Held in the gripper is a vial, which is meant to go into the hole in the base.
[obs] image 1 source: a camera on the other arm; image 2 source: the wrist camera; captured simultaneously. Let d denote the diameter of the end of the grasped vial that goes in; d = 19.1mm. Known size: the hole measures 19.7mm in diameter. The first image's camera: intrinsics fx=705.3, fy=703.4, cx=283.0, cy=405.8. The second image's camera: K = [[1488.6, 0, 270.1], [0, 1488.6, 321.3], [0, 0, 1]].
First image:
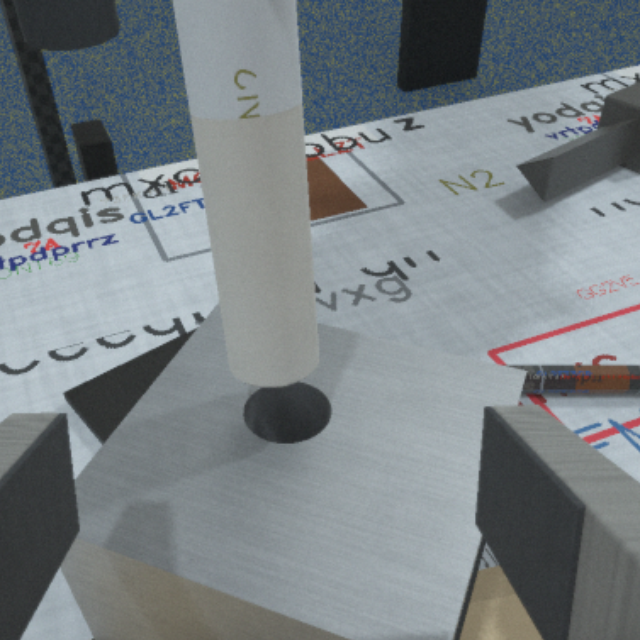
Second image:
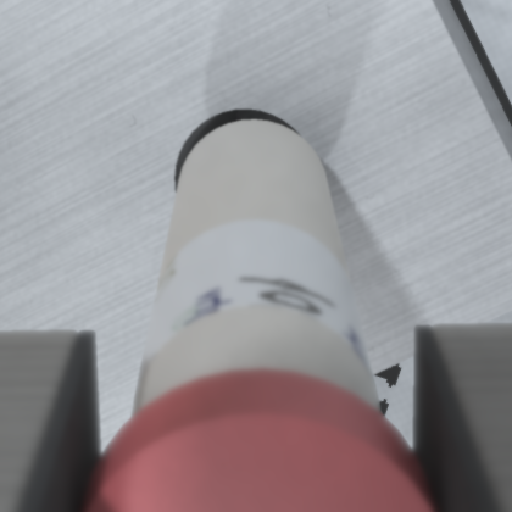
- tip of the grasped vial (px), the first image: (274, 365)
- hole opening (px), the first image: (287, 411)
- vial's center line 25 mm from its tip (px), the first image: (262, 254)
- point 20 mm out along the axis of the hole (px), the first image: (283, 341)
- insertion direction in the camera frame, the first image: [0.04, 0.71, 0.70]
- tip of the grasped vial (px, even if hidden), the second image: (253, 192)
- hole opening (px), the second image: (245, 181)
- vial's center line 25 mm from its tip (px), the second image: (253, 243)
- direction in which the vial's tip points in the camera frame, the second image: [-0.01, -0.31, 0.95]
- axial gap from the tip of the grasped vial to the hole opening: 11.9 mm
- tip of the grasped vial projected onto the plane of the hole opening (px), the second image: (266, 178)
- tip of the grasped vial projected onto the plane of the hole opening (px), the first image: (277, 405)

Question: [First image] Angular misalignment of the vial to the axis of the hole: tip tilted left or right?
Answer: right

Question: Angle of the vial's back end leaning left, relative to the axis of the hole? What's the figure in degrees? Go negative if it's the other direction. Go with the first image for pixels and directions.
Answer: 2

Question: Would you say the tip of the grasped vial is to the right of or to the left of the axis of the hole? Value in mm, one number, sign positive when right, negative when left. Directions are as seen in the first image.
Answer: -2.1

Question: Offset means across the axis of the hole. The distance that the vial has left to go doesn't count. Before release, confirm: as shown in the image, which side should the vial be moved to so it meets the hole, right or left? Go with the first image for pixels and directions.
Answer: Right

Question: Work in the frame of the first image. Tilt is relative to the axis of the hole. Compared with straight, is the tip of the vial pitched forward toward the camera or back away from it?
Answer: The tip is pitched forward toward the camera.

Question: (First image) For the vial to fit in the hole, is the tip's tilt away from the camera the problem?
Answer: No

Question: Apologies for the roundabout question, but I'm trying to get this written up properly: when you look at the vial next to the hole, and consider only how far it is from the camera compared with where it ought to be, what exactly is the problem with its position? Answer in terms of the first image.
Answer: It's too far from the camera
